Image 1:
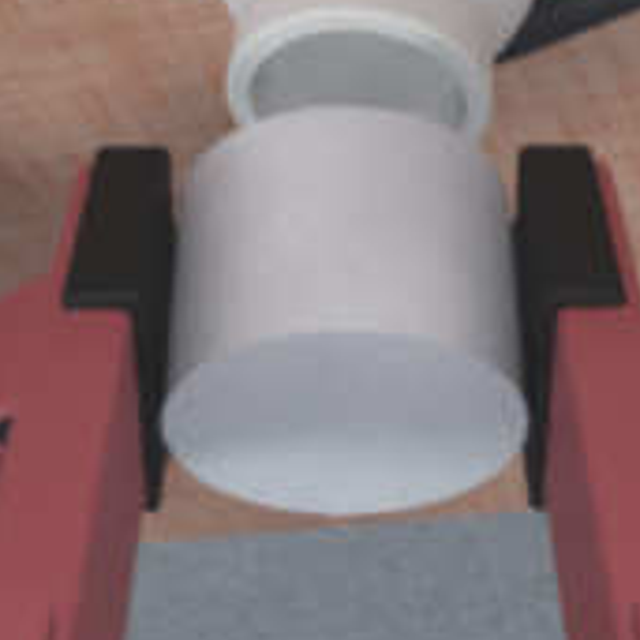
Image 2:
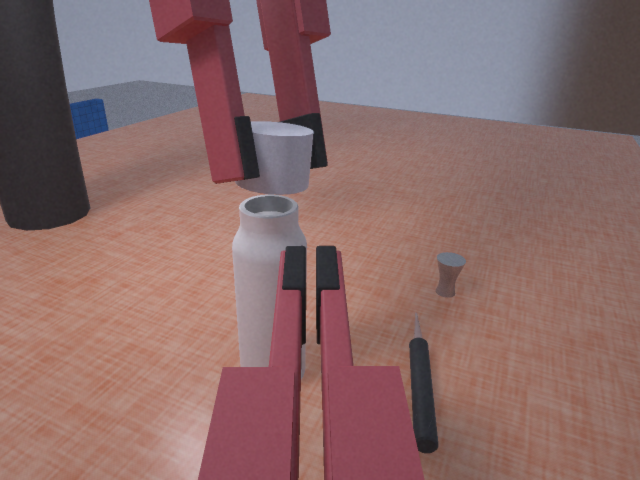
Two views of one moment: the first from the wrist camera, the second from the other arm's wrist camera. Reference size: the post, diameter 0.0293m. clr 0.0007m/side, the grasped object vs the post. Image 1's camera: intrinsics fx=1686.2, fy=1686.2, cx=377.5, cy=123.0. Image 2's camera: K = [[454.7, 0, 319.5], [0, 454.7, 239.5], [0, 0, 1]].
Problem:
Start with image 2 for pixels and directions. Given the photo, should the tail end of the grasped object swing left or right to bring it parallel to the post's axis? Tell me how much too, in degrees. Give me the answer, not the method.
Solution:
left, 4°

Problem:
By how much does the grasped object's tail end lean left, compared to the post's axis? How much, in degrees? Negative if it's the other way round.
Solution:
-4

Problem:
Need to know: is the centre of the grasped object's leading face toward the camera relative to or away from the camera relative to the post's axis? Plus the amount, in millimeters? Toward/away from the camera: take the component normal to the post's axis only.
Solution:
toward, 2.6 mm

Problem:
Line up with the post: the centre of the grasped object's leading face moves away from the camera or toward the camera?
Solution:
away

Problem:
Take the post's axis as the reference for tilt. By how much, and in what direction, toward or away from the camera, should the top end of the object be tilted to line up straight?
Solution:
4° toward the camera
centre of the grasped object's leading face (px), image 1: (344, 211)
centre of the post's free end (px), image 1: (358, 104)
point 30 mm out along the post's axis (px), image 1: (329, 336)
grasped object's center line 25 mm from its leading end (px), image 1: (345, 418)
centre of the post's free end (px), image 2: (268, 205)
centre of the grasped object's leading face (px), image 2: (272, 183)
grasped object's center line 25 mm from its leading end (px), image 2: (275, 131)
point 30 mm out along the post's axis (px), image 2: (267, 145)
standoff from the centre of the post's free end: 12.3 mm
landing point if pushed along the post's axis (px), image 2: (272, 207)
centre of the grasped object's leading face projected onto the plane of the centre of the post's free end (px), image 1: (355, 122)
